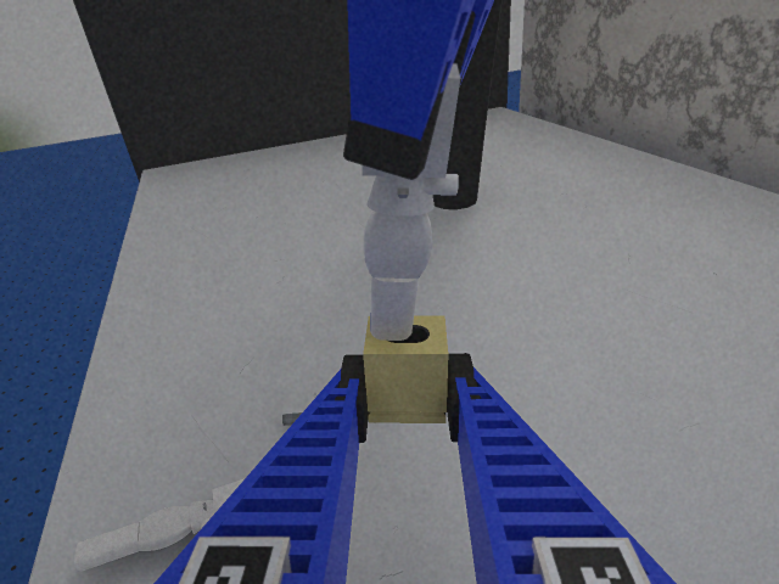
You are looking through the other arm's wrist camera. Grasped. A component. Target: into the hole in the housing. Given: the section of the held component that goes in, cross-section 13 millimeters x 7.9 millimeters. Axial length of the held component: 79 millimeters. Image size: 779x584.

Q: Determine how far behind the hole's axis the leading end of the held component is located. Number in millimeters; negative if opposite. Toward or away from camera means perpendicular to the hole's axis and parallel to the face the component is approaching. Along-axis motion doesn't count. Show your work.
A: Tip at (390, 330), hole at (406, 333)
Gap along the axis ≈ 1.3 mm
Pushed straight in, it lands at (391, 334)
Its miss has a component of 0.0 px toward the viewer
Scale that way ≈ 1.91 px/mm
Offset = 0.0 / 1.91 = 0.0 mm
Answer: 0.0

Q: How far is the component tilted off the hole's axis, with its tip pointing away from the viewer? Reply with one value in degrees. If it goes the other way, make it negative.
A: +15

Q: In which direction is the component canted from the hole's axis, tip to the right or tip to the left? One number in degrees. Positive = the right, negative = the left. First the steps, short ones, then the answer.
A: Tip at (390, 330)
50 mm back along its center line: (401, 196)
If it were straight, that would be at (384, 171)
The difference has a component of 16.3 px to the right
At about 4.08 px/mm, that's 16.3 / 4.08 = 4.0 mm
Its rear end leans asin(4.0 / 50) = 5° that way, so its tip points to the left
Answer: -5

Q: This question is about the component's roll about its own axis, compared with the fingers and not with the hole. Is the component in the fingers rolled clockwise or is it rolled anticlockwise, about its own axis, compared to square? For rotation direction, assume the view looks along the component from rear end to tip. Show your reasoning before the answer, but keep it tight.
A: Across its tip, its midline runs from (371, 330) to (410, 331)
Square in the fingers, that would run from (372, 325) to (409, 336)
So it's rolled about 18° anticlockwise
Answer: Anticlockwise
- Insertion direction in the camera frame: [0.04, 0.85, 0.52]
